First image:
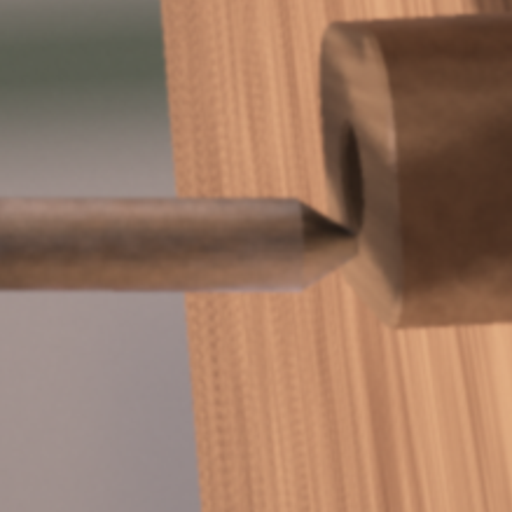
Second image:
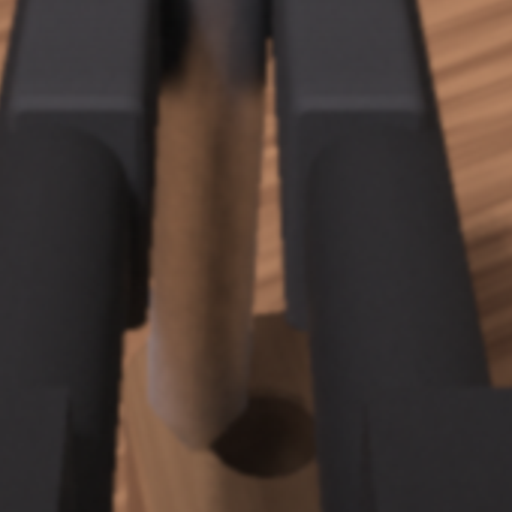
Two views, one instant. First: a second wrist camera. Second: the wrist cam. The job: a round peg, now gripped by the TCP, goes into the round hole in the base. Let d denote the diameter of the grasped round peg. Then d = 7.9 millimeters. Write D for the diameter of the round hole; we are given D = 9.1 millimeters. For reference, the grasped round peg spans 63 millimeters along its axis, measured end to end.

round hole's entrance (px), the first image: (351,177)
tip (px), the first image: (353,244)
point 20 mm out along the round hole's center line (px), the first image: (119,190)
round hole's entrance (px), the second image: (265,431)
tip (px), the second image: (195,441)
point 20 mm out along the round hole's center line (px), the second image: (269,235)
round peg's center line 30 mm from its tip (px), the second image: (210,123)
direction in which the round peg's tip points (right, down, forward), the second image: [-0.04, 0.90, 0.43]
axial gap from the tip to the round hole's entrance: 0 mm
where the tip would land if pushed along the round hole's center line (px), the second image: (195,443)
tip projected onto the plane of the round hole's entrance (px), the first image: (356,244)

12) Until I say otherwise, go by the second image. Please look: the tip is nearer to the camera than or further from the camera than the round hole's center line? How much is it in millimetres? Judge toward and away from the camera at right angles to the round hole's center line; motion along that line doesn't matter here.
nearer, 1 mm

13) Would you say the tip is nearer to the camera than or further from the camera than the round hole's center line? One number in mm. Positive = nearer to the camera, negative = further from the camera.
1

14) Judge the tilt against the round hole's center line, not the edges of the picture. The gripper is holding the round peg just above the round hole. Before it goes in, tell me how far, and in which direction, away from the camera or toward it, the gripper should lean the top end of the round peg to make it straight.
2.8 degrees, toward the camera

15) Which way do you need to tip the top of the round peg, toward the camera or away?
toward

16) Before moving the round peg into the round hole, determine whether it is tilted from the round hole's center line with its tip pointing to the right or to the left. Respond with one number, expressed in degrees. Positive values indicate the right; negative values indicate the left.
-2.3

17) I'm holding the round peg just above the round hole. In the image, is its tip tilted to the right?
No

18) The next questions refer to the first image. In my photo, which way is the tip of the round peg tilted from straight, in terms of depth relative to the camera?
Toward the camera

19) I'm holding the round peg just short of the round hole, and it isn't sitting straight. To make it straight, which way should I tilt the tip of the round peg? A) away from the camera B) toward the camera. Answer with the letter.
A

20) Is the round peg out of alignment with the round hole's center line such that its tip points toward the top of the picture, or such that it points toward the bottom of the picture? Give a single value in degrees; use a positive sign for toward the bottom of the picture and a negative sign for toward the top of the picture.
3.2

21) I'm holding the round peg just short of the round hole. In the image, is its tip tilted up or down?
Down
